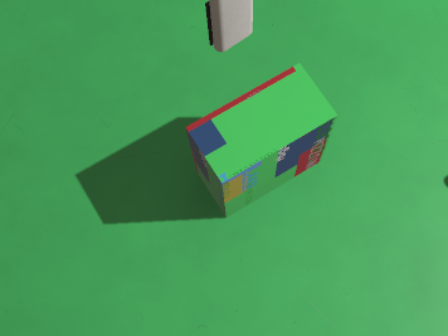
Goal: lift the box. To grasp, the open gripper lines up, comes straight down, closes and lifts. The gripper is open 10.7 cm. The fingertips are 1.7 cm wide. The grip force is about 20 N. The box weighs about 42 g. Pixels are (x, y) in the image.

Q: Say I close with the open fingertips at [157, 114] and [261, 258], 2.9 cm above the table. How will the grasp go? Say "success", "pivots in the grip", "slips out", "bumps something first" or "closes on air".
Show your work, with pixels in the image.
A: Way in: clear.
The fingers overlap it by 3.5 cm from their tips.
Width at the pads: 3.5 cm
Once gripped, the pads press on it head-on.
Weight: about 42 g
Center of mass: [260, 146], 3.4 cm horizontally from the middle of where it's gripped
The pads can hold that.
Answer: success
